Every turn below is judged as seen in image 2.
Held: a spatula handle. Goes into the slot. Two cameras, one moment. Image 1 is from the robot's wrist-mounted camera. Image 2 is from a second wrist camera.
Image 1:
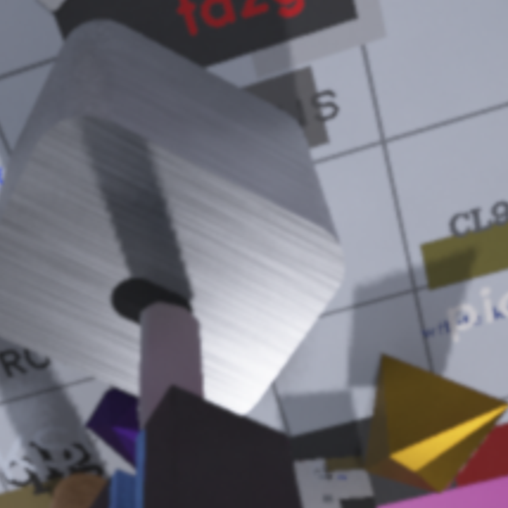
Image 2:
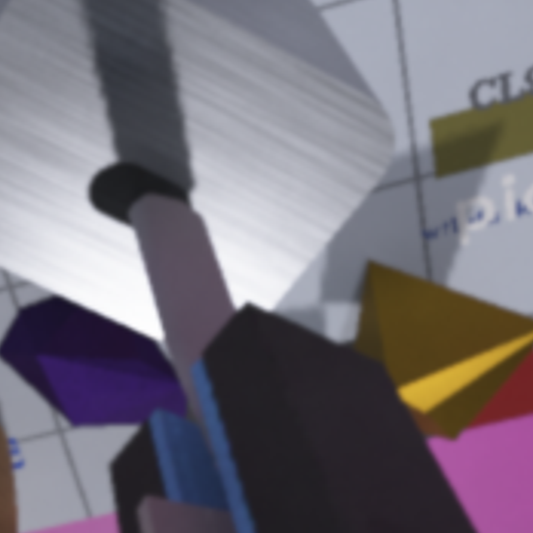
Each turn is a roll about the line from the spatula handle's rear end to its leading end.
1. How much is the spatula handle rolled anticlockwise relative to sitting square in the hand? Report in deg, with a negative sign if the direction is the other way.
13.1
